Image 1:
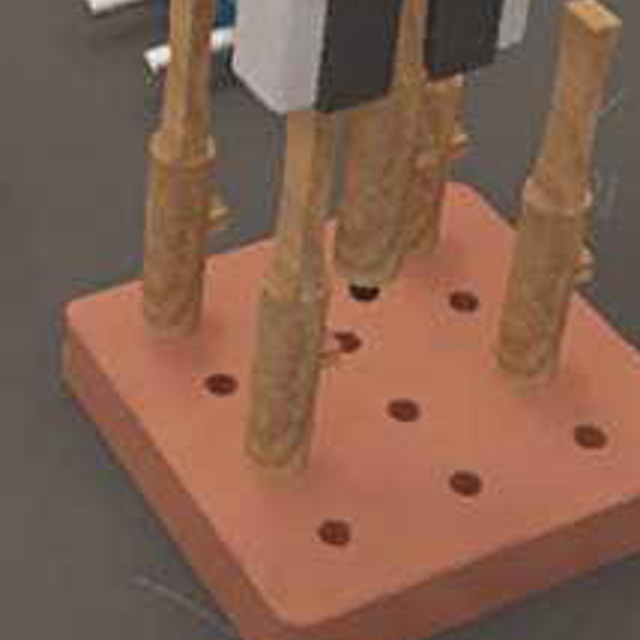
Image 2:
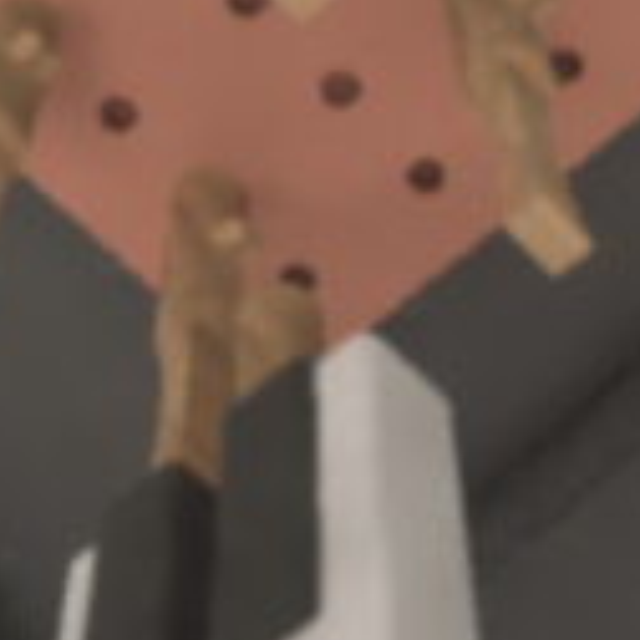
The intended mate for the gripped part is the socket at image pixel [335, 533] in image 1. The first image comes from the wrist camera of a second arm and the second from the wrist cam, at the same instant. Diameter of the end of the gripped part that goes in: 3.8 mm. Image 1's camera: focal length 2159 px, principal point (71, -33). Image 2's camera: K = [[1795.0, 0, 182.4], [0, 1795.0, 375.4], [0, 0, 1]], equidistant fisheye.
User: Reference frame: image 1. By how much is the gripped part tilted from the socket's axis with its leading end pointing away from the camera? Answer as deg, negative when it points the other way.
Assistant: 0
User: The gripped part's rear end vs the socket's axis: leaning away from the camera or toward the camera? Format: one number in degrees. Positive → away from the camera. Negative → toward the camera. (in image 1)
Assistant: 0
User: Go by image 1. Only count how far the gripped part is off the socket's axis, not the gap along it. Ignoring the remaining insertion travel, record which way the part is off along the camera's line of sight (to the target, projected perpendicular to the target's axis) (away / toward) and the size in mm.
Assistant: Away, 13.7 mm
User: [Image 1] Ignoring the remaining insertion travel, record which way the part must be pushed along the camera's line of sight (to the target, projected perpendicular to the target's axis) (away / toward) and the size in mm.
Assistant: Toward, 13.7 mm
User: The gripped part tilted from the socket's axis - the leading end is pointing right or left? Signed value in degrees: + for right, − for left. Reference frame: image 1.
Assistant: 0
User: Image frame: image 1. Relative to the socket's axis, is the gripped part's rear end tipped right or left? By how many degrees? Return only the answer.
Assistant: 0 degrees
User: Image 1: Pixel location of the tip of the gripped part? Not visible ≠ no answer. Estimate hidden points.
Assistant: (363, 292)
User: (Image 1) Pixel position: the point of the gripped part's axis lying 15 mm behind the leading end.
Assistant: (375, 195)
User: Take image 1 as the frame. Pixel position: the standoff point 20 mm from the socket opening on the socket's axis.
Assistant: (351, 414)
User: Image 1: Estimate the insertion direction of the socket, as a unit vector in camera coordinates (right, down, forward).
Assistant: [-0.03, 0.84, 0.55]
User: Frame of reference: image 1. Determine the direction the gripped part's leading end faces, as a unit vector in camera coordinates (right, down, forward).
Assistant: [-0.02, 0.84, 0.55]
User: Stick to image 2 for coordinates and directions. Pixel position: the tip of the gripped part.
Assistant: (280, 296)
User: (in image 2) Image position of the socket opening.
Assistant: (297, 281)
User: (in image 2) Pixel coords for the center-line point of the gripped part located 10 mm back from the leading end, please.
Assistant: (279, 352)
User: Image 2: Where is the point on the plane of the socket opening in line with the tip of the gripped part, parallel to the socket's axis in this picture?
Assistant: (281, 172)
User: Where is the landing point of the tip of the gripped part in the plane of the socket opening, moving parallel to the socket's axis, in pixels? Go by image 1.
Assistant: (342, 451)
